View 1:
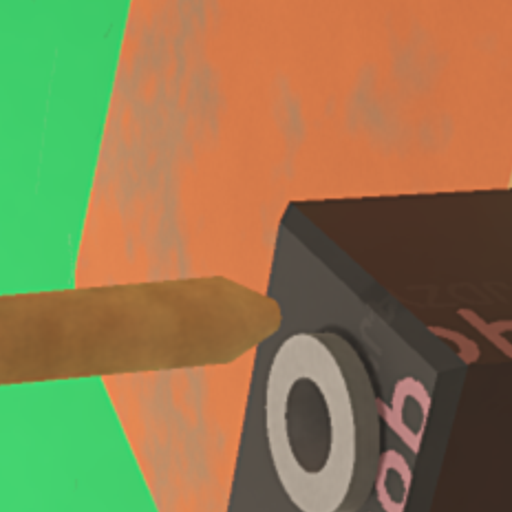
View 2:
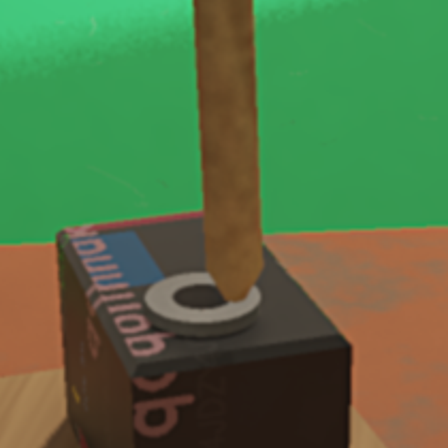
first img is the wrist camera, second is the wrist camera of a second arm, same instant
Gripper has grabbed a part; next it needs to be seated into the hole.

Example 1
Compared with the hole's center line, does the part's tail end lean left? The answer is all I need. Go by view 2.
yes
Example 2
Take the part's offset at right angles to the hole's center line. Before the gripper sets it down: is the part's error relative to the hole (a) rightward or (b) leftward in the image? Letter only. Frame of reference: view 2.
a
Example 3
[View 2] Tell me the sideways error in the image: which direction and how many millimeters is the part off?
Right, 4.6 mm
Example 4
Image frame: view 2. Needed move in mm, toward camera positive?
-9.9 mm
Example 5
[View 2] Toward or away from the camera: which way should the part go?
Away from the camera
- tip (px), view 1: (273, 315)
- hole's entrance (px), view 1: (307, 425)
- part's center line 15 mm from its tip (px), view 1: (108, 330)
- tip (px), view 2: (235, 298)
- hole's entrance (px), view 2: (202, 296)
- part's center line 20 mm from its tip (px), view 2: (229, 159)
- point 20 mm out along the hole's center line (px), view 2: (199, 165)
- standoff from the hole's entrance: 0.0044 m
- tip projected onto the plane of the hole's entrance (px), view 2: (236, 327)
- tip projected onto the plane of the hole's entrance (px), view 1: (321, 311)
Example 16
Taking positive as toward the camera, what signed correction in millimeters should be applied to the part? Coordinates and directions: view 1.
-4.4 mm
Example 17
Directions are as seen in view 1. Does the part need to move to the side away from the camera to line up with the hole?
Yes
